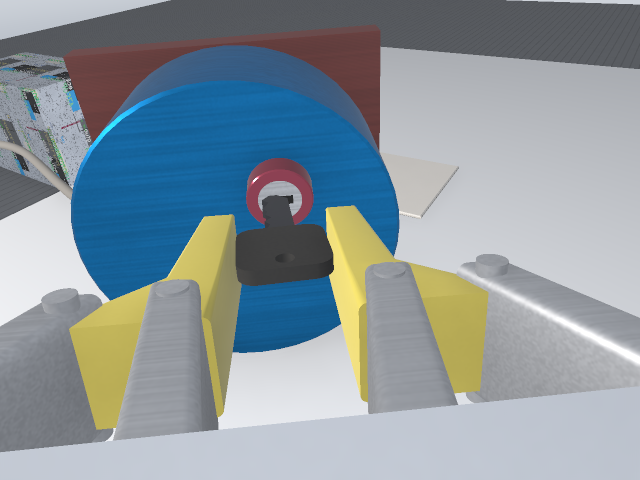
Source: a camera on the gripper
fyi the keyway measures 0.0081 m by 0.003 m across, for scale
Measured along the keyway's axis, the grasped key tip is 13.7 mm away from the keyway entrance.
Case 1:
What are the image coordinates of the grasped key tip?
[272, 199]

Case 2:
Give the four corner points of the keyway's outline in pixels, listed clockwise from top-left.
[266, 197], [292, 195], [293, 203], [267, 205]

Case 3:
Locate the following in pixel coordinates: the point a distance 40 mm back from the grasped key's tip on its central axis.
[286, 269]

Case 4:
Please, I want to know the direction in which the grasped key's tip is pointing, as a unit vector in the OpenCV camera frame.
[-0.15, -0.42, 0.89]

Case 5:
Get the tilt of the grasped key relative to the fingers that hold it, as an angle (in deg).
5°

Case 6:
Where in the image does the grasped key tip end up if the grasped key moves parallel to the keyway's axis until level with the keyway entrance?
[272, 176]

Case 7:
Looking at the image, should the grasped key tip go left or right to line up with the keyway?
right

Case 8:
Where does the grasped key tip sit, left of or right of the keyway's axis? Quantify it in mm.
left, 2.1 mm

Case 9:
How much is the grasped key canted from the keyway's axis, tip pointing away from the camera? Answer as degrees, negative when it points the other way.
+9

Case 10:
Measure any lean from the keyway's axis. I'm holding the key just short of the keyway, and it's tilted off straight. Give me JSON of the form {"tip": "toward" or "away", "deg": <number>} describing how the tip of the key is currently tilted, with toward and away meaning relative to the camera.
{"tip": "away", "deg": 9}

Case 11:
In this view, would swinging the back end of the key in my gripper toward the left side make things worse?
No

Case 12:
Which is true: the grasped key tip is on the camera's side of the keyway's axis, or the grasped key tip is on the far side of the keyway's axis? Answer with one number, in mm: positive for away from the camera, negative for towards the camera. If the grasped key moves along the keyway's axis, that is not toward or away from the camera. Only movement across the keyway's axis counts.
-8.1

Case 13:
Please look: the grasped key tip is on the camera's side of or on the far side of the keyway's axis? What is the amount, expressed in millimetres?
camera's side, 8.1 mm
